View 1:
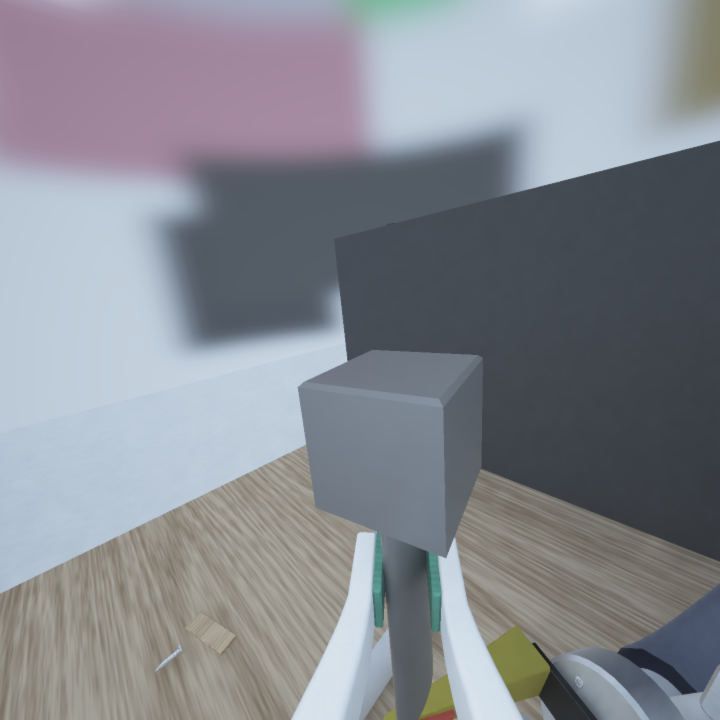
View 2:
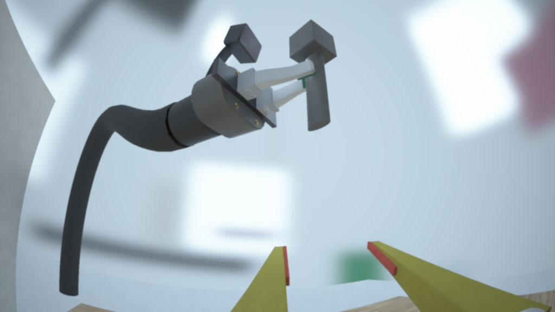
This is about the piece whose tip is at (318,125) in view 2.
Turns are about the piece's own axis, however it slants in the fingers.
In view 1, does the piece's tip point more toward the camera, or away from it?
Away
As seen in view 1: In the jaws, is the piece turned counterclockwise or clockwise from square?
Clockwise
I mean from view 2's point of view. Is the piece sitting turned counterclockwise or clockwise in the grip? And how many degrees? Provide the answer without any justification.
Counterclockwise, 25 deg
